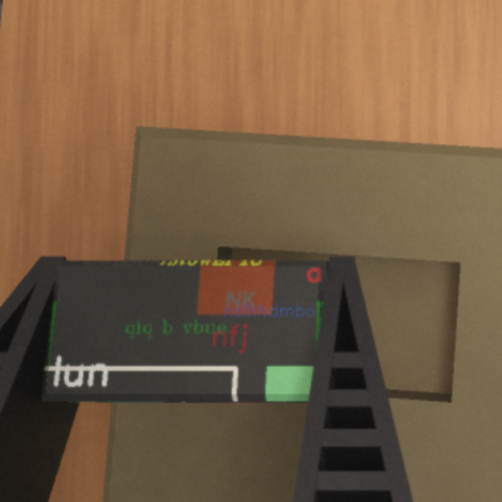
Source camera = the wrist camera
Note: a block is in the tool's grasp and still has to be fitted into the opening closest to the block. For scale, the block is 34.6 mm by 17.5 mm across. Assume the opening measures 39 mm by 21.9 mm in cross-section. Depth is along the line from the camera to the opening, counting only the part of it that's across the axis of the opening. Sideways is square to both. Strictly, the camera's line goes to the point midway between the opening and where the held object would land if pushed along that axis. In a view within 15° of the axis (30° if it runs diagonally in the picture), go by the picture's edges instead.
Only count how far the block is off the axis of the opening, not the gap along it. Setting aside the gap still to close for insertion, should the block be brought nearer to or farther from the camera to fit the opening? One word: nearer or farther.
nearer
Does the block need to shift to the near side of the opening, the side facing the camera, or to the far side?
near
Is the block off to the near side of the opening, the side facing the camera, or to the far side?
far
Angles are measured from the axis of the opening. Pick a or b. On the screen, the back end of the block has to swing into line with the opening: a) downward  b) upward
a
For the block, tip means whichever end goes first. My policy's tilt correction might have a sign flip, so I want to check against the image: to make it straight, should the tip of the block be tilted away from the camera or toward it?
The tip should be tilted toward the camera.
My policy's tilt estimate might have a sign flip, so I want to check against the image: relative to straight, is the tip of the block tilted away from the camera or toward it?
The tip is tilted away from the camera.
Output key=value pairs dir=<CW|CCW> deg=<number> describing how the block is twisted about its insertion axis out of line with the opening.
dir=CCW deg=4
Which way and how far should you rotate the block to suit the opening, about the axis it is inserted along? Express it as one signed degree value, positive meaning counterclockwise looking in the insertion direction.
-4°
